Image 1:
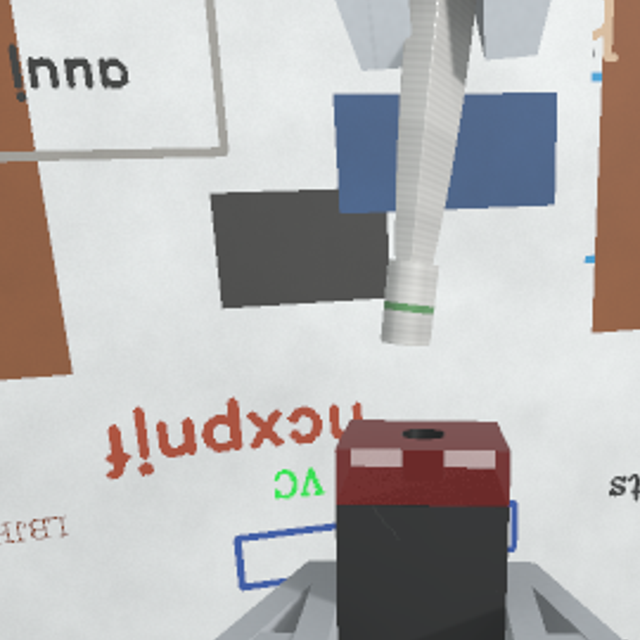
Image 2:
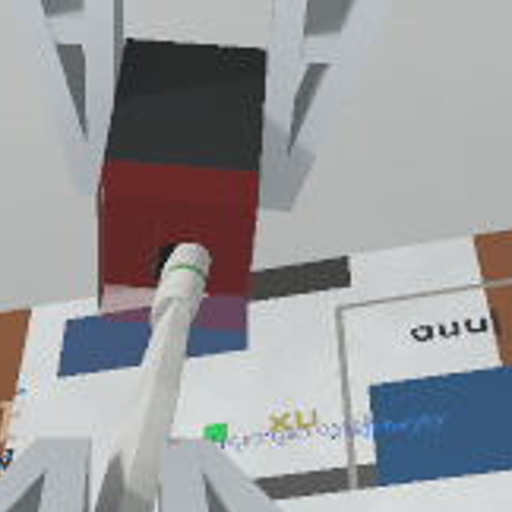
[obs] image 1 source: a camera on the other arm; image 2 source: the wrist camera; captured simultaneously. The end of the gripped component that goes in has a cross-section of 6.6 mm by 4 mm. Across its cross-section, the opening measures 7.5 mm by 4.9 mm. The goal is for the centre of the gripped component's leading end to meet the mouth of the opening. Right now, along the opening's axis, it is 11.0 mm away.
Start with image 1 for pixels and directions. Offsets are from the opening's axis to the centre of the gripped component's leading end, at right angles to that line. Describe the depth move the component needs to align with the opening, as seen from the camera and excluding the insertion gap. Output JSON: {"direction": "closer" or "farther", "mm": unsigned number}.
{"direction": "farther", "mm": 11.7}
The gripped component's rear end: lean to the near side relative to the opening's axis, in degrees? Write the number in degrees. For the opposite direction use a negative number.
-1
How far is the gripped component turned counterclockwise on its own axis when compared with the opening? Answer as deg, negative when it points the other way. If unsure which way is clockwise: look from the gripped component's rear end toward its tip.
-22
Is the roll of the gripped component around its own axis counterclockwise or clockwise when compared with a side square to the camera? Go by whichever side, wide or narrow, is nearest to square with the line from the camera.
Clockwise
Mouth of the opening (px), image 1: (423, 433)
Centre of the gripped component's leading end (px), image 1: (405, 343)
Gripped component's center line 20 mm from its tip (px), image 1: (428, 133)
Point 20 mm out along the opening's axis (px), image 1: (425, 254)
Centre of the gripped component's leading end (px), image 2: (187, 262)
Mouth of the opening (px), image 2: (174, 266)
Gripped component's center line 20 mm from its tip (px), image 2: (149, 406)
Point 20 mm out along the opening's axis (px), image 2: (159, 394)
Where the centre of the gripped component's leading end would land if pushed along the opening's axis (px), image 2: (194, 194)
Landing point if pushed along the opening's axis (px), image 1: (404, 451)
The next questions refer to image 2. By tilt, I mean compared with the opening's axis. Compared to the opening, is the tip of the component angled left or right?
Right.
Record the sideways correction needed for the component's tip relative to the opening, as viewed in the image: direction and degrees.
Left, 6°
